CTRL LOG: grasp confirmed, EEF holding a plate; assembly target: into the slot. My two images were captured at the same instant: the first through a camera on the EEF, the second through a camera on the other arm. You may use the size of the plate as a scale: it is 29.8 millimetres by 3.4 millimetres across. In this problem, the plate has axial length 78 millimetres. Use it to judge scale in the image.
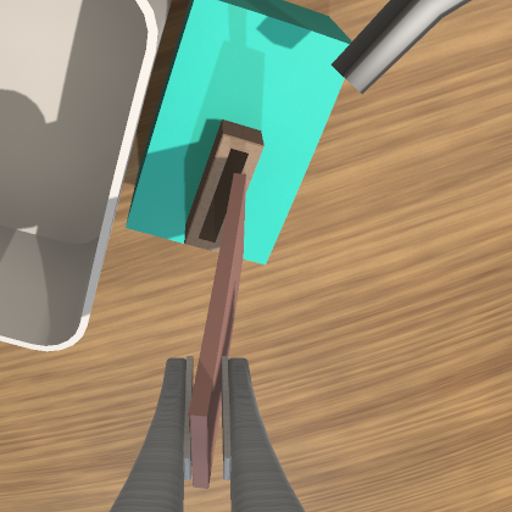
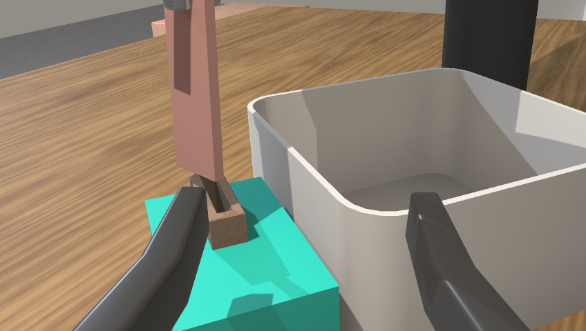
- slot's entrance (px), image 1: (222, 197)
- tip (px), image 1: (239, 216)
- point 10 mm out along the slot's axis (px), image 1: (223, 214)
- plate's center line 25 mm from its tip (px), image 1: (229, 276)
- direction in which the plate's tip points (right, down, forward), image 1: [0.14, -0.58, 0.80]
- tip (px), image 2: (198, 172)
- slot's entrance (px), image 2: (214, 191)
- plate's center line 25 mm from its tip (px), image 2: (194, 102)
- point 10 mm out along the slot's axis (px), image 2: (211, 166)
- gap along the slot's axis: 8.7 mm
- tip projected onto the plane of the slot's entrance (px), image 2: (201, 193)
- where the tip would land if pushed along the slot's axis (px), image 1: (237, 201)

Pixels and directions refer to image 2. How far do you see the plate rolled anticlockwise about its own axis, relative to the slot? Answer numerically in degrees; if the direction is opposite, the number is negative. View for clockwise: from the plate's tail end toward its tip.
17

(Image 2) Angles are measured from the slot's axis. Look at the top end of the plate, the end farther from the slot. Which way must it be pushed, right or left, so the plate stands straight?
Left

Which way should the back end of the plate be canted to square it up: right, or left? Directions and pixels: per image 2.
It should be canted left.

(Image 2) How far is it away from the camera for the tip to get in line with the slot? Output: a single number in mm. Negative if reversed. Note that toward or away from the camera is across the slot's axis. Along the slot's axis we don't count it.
0.7

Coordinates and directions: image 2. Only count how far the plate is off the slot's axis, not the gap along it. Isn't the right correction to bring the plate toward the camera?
No

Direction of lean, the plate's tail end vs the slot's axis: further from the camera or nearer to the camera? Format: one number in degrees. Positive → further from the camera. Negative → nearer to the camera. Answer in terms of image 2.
10

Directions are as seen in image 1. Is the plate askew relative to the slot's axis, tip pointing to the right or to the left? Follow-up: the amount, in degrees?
8° right

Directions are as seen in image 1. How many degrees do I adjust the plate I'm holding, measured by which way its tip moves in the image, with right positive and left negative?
-8°
